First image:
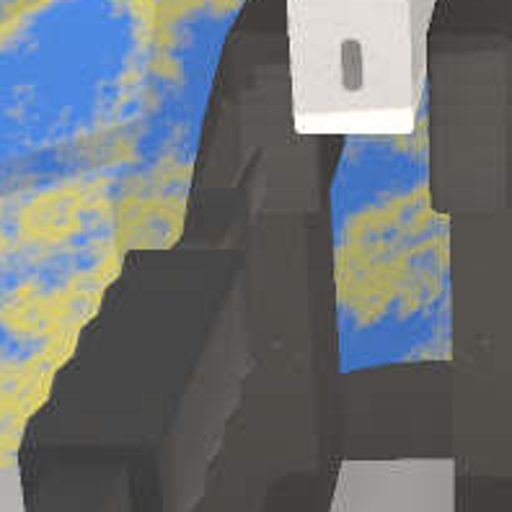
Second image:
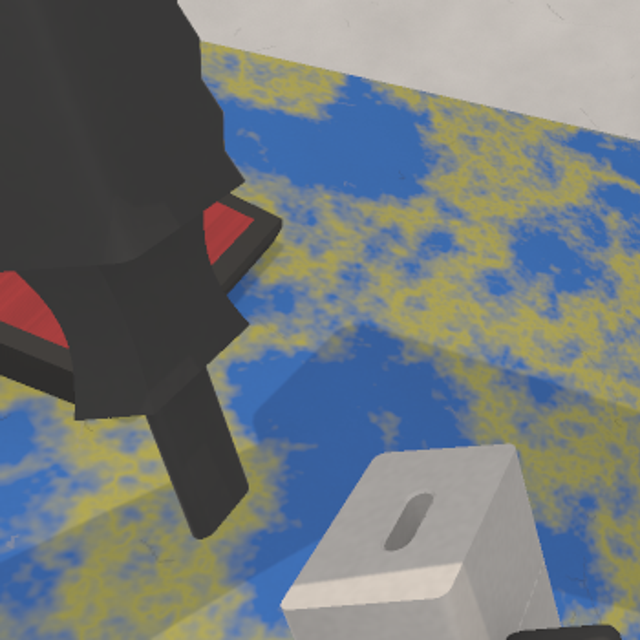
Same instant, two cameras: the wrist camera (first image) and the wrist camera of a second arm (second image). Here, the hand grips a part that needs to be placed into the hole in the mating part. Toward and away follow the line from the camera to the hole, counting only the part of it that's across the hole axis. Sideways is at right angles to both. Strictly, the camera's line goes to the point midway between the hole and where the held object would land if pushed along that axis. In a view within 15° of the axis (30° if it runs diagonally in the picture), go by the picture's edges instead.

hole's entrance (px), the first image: [351, 66]
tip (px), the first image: [258, 169]
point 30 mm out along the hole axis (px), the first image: [282, 261]
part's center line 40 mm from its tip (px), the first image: [103, 489]
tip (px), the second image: [222, 512]
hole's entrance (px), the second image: [408, 518]
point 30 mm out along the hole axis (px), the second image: [291, 154]
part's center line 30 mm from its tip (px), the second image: [58, 73]
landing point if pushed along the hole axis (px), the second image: [259, 599]
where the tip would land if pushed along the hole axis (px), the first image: [277, 124]
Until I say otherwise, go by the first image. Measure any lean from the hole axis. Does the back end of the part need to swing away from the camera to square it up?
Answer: Yes
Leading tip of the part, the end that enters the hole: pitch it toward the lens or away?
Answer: Toward the lens
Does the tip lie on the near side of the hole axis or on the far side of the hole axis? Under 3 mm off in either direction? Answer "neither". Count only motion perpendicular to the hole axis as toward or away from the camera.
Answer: far side
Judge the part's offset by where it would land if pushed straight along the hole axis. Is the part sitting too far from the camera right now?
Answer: Yes
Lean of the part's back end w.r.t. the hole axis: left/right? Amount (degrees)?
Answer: left, 2°
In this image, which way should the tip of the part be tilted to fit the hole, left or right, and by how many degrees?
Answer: Left, 2 degrees
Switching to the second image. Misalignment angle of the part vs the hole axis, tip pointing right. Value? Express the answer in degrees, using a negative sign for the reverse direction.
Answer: -1
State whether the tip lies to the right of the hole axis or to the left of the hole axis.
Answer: left
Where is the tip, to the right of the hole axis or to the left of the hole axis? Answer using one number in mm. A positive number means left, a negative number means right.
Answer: +9.7
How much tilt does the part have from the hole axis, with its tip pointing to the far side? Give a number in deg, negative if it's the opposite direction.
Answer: -3
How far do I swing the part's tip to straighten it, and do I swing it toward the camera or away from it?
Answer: 3°, away from the camera
